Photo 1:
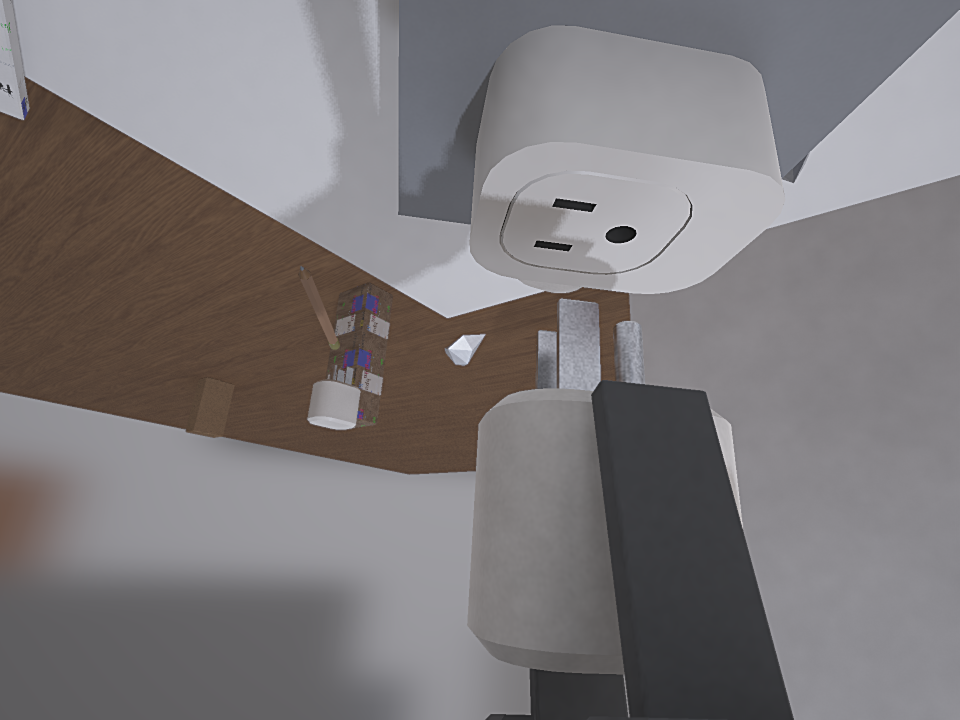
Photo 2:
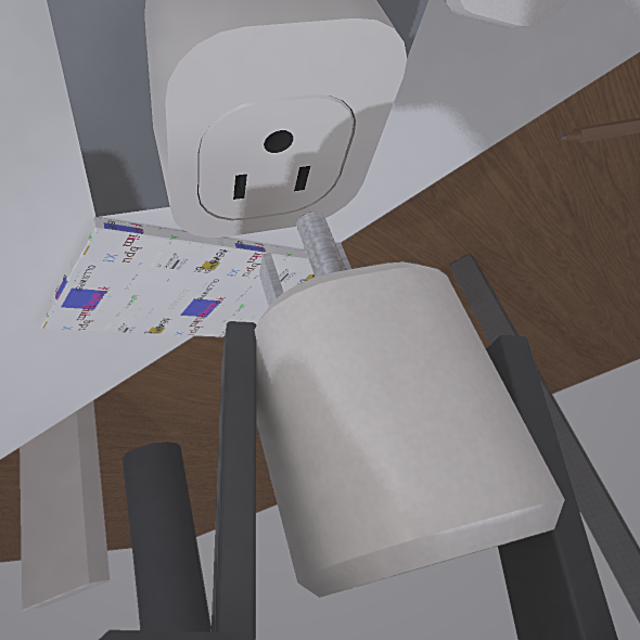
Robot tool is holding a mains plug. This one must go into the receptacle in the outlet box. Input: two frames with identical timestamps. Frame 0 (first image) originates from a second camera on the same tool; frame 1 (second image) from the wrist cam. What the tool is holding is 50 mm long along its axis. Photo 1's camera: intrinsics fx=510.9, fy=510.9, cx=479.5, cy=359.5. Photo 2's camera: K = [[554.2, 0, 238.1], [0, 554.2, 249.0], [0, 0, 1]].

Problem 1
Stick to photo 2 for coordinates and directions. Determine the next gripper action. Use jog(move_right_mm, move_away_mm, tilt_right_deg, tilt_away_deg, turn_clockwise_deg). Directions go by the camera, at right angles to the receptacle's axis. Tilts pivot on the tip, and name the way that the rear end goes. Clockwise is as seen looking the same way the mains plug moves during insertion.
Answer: jog(-0.1, 0.3, 0, 0, 0)
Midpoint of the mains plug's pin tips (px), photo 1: (594, 321)
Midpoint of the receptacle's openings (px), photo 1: (590, 230)
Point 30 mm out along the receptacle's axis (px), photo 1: (594, 387)
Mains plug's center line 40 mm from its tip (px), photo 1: (600, 575)
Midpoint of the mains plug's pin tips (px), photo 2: (303, 240)
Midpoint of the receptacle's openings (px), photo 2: (274, 164)
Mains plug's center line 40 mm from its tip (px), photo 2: (393, 483)
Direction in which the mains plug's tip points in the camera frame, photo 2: [-0.23, -0.81, 0.54]
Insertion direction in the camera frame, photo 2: [-0.23, -0.81, 0.55]
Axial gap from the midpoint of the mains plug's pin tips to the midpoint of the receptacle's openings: 18.1 mm
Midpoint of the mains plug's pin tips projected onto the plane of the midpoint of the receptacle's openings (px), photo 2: (275, 163)
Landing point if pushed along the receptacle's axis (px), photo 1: (591, 231)

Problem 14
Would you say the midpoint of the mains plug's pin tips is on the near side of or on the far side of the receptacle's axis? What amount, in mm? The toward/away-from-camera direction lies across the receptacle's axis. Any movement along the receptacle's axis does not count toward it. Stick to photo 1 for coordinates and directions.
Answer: Far side, 0.1 mm
